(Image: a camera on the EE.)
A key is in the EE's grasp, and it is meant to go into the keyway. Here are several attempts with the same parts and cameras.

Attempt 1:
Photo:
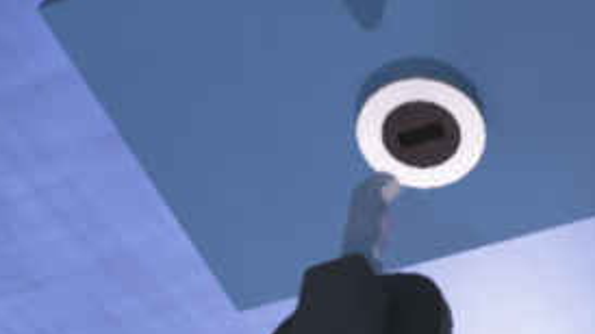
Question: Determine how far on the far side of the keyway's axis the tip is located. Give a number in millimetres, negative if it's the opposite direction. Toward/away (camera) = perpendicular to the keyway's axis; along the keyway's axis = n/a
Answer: +2.7
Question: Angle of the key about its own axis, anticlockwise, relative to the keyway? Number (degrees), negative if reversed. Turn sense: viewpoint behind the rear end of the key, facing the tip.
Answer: +2
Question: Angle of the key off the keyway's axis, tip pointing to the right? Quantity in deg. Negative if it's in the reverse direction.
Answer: 0
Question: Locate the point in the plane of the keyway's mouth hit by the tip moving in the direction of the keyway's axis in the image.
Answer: (385, 143)

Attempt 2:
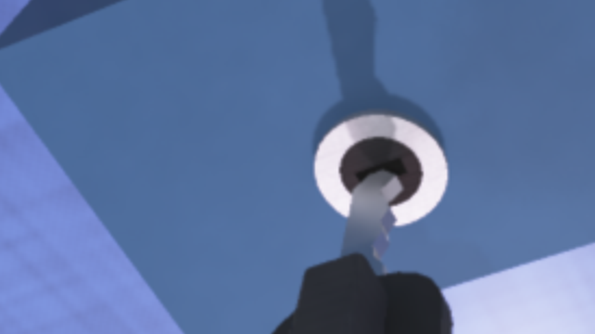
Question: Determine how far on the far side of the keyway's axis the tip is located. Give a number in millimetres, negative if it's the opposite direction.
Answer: 0.0
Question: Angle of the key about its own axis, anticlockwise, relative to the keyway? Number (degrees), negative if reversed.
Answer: 0
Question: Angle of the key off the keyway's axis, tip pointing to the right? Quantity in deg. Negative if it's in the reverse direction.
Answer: 0
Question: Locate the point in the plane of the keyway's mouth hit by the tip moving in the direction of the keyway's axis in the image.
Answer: (381, 172)

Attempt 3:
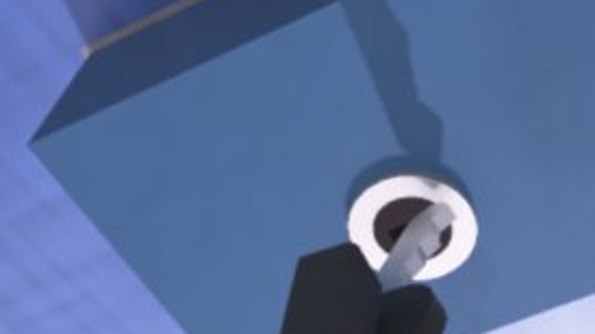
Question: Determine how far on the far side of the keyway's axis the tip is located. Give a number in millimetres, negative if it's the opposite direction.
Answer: -6.2
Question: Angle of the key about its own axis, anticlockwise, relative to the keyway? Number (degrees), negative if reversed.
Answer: +5
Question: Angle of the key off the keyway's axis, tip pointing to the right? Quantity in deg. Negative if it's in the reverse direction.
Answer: +15
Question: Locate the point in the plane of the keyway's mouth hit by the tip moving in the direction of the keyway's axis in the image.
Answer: (440, 202)
